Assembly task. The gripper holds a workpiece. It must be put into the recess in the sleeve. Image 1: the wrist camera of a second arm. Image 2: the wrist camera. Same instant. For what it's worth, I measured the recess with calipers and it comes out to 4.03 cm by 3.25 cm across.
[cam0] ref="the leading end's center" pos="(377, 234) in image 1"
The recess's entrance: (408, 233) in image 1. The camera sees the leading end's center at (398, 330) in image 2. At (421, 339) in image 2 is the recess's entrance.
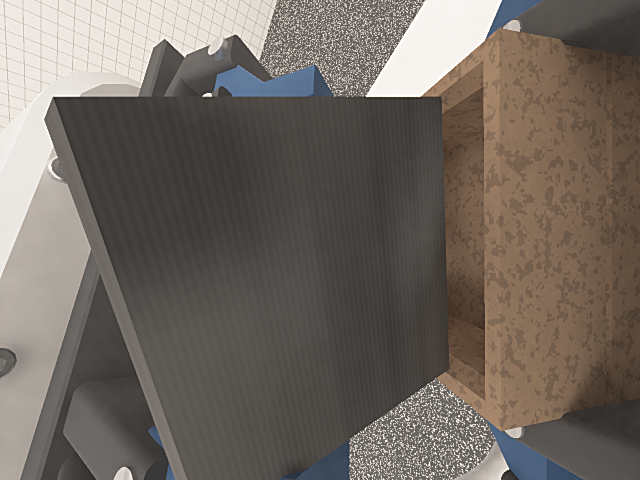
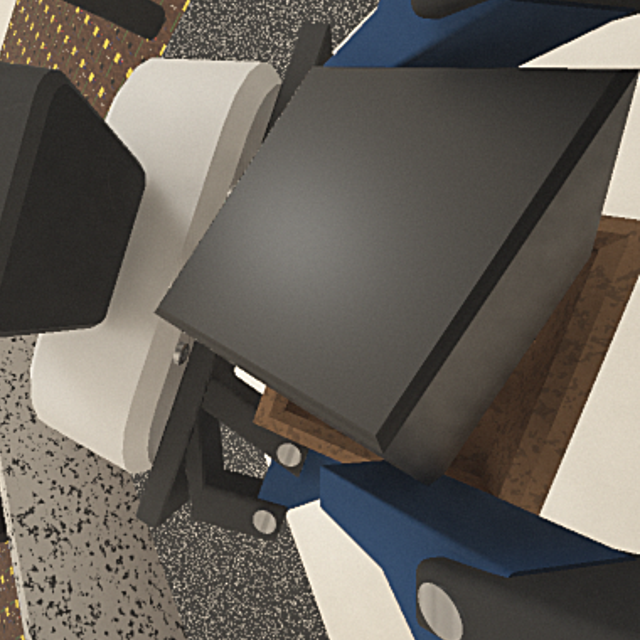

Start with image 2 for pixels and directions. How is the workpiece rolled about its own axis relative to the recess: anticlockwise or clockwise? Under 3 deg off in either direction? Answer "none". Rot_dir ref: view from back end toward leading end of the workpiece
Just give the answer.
Clockwise
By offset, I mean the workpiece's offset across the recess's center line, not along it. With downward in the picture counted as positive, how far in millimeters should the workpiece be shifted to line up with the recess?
+1.3 mm
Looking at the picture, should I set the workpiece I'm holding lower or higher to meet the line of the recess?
lower
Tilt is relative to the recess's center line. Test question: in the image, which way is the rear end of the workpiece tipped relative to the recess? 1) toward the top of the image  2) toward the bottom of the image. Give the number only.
1
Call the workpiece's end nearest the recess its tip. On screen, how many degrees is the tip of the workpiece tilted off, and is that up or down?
17°, down
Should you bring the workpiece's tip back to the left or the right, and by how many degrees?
The left, 9°
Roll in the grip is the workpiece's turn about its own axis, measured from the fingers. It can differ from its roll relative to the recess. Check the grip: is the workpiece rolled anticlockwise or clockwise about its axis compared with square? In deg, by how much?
Clockwise, 25 deg
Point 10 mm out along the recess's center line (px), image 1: (360, 234)
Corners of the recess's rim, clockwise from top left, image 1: (372, 155), (471, 84), (473, 378), (374, 312)
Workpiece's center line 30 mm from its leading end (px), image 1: (195, 288)
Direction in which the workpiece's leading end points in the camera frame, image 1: [0.86, -0.24, 0.44]
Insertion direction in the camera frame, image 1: [0.98, -0.02, 0.22]
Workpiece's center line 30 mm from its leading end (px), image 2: (350, 239)
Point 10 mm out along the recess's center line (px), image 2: (427, 337)
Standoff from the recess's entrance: 8.2 mm
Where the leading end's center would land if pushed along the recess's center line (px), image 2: (396, 332)
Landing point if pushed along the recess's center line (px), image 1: (419, 233)
